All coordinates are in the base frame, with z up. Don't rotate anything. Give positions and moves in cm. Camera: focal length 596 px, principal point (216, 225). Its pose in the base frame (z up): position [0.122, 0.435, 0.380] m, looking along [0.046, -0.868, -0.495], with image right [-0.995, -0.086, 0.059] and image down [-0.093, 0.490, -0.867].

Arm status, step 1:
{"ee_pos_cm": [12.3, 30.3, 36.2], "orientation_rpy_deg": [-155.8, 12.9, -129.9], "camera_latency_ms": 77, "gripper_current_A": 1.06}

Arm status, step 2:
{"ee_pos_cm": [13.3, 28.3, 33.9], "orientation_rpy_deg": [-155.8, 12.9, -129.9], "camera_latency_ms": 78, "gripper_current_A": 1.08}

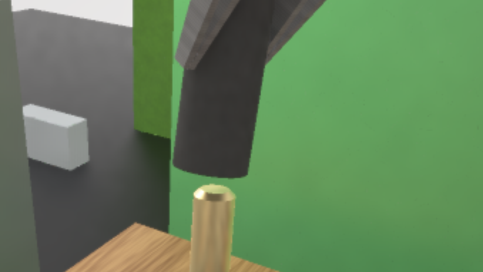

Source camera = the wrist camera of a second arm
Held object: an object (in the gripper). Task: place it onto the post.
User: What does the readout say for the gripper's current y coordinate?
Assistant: 28.3
